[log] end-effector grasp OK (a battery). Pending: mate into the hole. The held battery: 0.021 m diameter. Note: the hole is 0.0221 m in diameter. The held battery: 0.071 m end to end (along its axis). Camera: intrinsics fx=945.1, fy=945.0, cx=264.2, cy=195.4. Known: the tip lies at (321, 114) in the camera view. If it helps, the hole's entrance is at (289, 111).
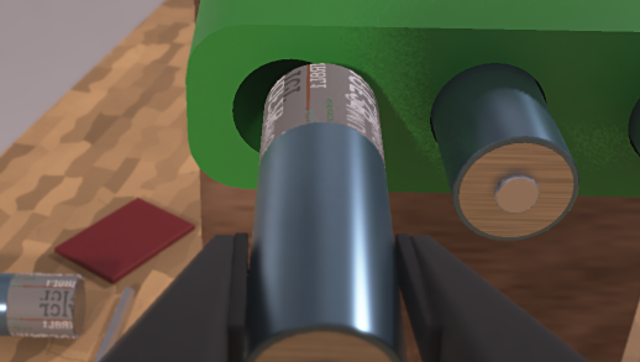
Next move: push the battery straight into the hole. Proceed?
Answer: Not yet. Move the battery 5.8 mm left and 2.9 mm away from the camera. Then slide it straight in.
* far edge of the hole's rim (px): (291, 160)
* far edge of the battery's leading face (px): (321, 163)
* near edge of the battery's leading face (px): (320, 62)
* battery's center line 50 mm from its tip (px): (322, 286)
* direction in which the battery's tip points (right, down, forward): [0.05, -0.55, 0.83]
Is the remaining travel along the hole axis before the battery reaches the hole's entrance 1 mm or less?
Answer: no
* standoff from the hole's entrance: 6.9 mm
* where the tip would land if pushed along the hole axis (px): (320, 97)
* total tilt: 1.4°
